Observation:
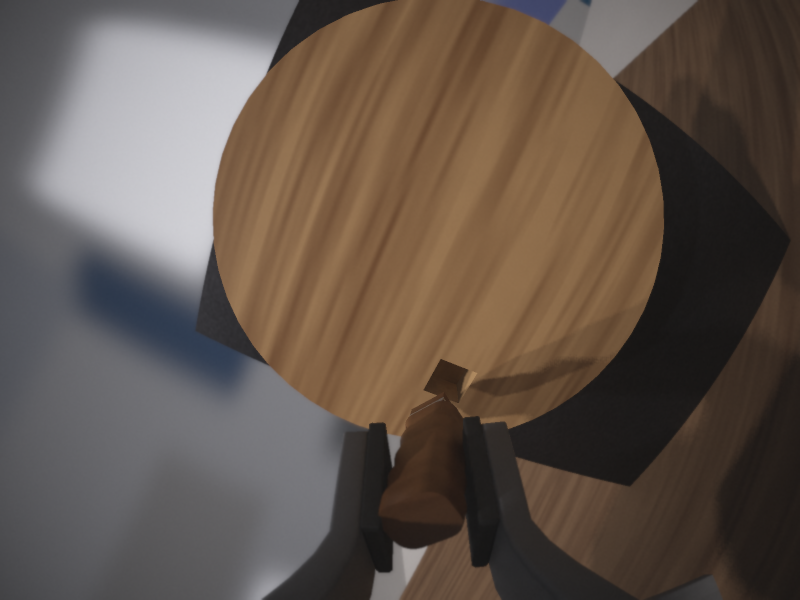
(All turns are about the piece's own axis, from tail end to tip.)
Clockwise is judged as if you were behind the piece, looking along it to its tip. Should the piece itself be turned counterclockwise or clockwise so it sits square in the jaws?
Clockwise
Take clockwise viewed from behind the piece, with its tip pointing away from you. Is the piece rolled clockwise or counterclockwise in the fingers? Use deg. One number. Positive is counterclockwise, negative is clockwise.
28.8
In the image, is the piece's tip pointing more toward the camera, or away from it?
Away
